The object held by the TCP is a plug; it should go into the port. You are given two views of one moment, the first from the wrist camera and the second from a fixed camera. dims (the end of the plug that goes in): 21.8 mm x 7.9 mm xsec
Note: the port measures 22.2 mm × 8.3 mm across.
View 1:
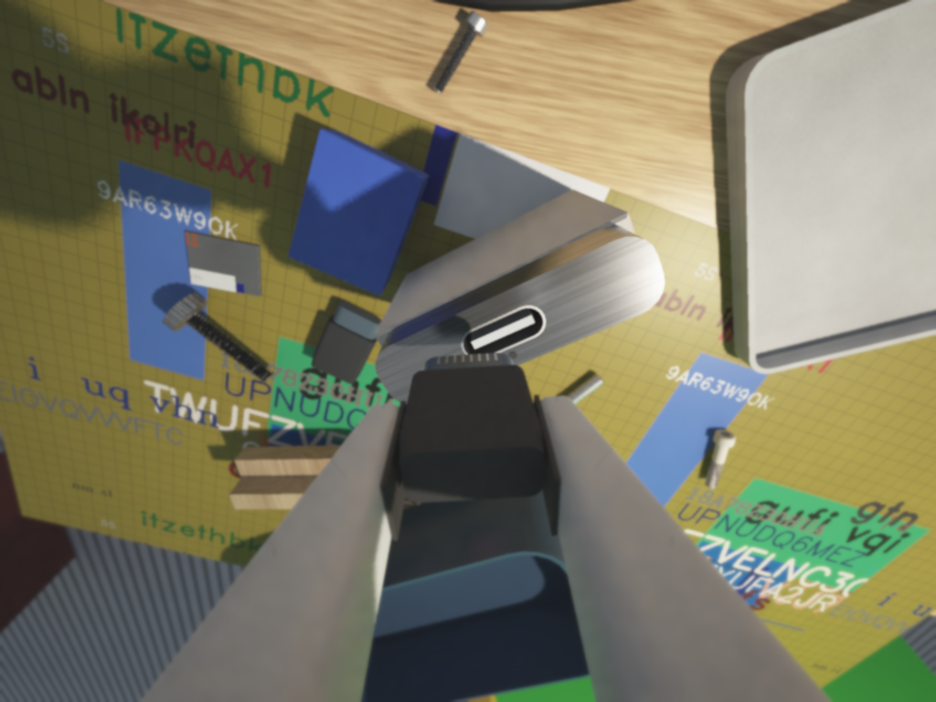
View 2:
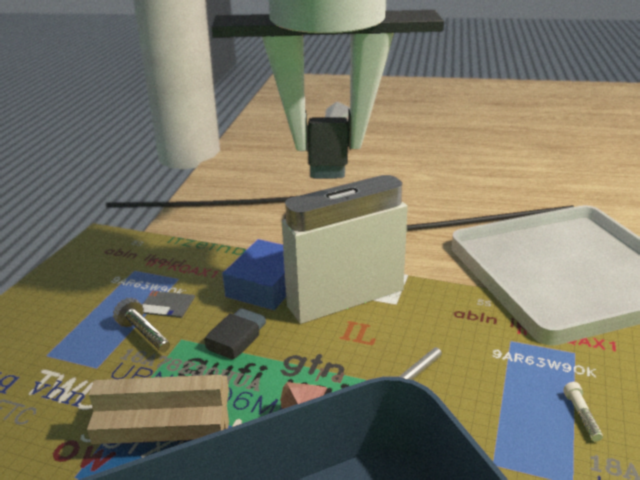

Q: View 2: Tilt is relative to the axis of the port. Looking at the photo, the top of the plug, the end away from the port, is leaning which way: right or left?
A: right
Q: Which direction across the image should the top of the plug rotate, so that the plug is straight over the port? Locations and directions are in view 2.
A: Left
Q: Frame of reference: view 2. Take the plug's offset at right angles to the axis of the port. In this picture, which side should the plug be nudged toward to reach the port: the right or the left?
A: It should be nudged toward the right.
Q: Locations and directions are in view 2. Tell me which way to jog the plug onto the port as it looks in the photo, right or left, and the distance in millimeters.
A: Right, 9 millimeters
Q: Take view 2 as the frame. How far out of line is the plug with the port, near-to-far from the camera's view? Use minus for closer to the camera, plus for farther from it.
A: -3 mm
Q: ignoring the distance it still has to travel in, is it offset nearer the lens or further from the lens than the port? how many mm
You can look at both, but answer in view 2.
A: nearer the lens, 3 mm
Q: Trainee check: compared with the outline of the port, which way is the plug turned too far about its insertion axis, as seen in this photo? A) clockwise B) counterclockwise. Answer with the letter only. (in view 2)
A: A
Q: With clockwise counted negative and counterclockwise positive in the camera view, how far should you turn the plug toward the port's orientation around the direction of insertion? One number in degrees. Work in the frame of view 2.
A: +23°
